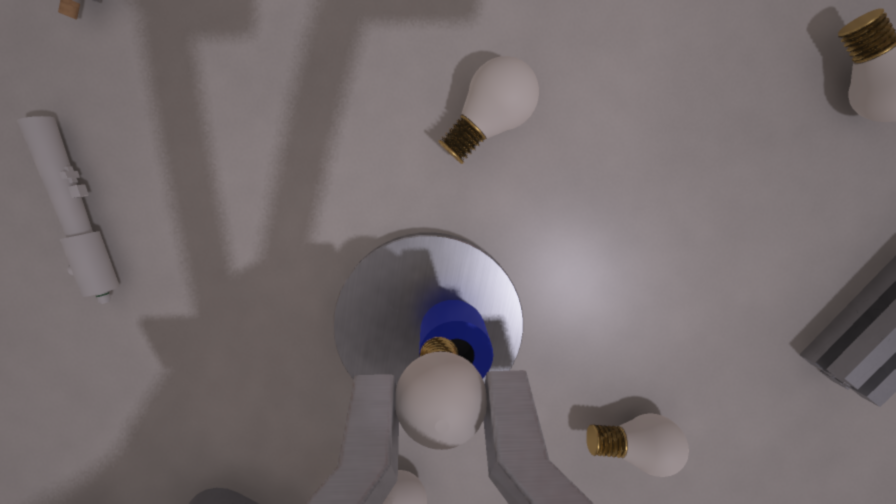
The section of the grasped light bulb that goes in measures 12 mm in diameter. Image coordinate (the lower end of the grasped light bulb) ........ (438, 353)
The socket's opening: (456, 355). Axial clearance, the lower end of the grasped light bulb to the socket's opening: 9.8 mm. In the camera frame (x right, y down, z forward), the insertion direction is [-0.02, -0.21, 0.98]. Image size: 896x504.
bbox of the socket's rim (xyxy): [437, 338, 474, 373]
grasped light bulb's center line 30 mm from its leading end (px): (441, 407)
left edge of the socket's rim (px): (437, 357)
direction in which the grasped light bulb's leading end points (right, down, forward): [-0.02, -0.21, 0.98]
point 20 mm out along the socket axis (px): (460, 386)
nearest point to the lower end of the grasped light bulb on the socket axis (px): (458, 369)
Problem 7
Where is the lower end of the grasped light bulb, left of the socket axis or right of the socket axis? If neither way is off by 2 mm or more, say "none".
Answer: left
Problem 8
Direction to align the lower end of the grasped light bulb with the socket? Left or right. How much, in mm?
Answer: right, 5.6 mm
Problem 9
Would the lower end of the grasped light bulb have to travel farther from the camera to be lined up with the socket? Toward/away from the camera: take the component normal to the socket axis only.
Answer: yes
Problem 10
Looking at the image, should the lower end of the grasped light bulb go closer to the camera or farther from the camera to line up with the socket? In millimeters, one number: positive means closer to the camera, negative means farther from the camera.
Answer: -6.0
